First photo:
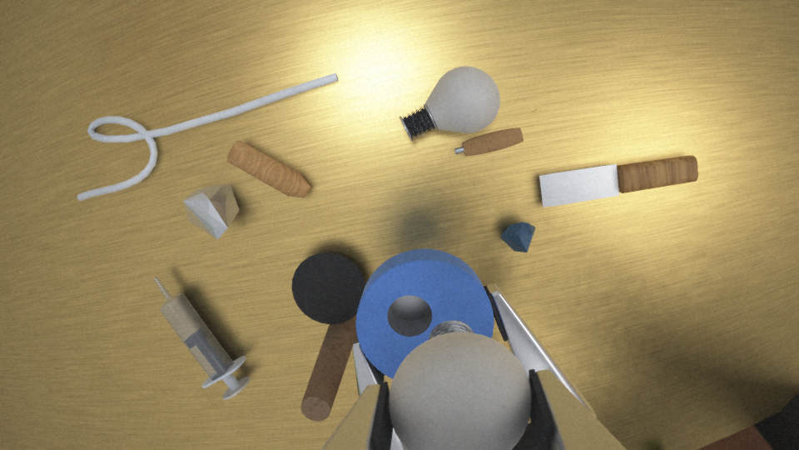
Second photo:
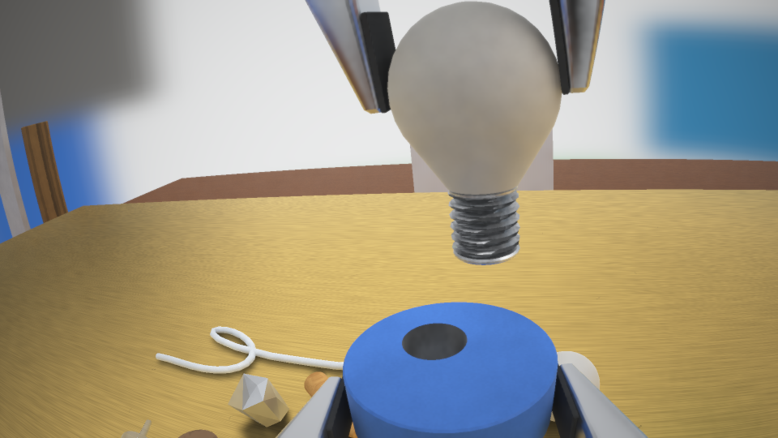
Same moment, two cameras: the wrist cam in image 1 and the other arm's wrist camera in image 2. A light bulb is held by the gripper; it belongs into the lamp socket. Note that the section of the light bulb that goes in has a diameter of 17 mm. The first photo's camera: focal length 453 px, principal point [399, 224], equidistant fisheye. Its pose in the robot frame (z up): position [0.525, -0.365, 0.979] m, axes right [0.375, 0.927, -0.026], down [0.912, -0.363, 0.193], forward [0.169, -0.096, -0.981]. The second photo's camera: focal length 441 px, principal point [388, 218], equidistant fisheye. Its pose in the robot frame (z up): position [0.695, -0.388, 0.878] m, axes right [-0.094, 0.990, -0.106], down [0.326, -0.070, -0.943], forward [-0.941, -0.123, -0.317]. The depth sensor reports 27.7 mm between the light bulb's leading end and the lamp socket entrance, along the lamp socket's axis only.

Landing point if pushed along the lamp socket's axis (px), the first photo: [446, 311]
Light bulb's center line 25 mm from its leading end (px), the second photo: [480, 150]
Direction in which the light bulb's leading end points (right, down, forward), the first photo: [0.05, -0.19, 0.98]
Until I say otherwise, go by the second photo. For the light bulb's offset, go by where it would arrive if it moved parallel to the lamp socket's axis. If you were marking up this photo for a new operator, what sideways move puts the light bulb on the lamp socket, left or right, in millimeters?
Left, 14.6 mm
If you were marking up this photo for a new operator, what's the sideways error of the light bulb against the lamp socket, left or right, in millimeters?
Right, 14.6 mm
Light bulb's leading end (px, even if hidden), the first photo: [451, 340]
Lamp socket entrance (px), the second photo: [434, 340]
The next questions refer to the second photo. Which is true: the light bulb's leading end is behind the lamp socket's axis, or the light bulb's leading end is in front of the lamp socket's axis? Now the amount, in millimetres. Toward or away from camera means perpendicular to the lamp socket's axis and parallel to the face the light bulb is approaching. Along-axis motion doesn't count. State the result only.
3.3 mm in front
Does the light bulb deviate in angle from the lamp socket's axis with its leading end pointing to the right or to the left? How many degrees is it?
1 degree right
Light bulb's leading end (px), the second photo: [486, 251]
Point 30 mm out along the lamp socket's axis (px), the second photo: [427, 241]
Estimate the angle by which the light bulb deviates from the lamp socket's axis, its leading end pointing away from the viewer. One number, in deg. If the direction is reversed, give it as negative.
0
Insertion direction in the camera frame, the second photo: [0.11, 0.94, 0.31]
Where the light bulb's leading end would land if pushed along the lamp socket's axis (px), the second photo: [487, 344]
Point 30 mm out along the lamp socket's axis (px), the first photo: [409, 348]
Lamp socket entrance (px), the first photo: [409, 316]
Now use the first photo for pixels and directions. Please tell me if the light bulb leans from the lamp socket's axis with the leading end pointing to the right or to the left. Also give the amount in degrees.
1 degree right
